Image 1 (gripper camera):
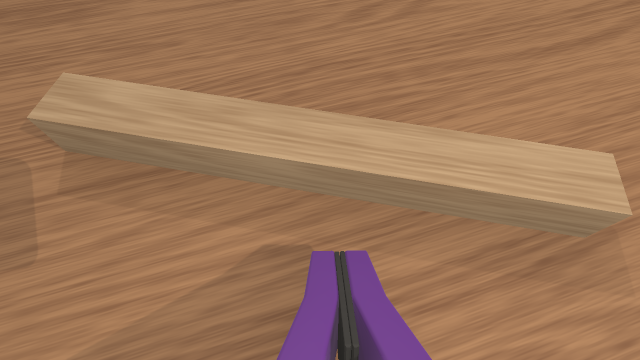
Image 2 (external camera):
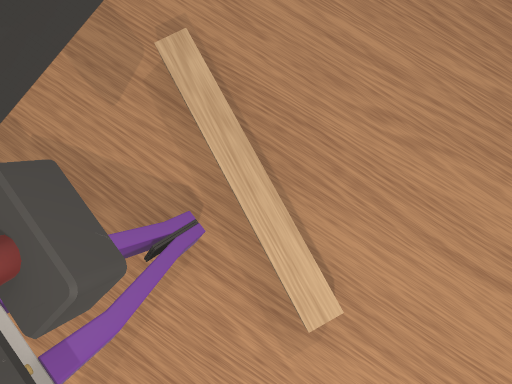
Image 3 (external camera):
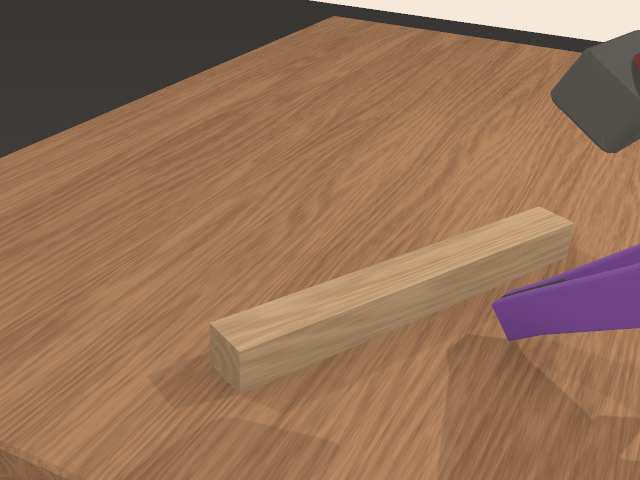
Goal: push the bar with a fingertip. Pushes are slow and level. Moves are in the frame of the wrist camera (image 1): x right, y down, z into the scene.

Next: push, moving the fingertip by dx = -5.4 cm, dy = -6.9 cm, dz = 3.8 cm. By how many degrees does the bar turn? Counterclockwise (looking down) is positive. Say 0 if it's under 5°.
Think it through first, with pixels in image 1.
The push goes from [338, 276] to [212, 96].
In image 1, it goes mostly up.
The center of mass is at [314, 152].
The push's line passes left of the center of mass.
Pushing up, left of the center of mass, turns it clockwise.
Answer: -17

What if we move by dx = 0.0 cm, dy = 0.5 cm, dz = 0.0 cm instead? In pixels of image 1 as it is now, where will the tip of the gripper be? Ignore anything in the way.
[338, 291]
